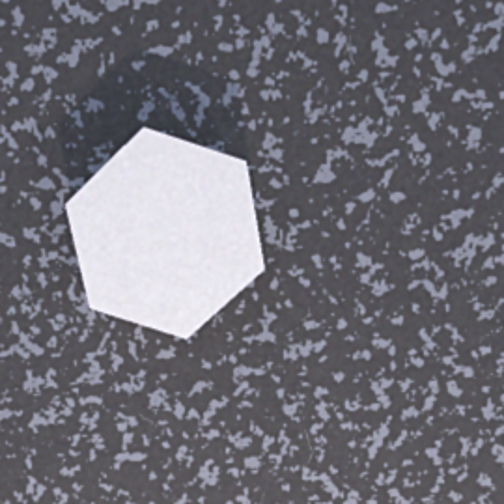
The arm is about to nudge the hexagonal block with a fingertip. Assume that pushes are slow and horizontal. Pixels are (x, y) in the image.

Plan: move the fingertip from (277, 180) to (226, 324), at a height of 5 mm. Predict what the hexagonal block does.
It slides, and turns clockwise by about 25° (seen from above).
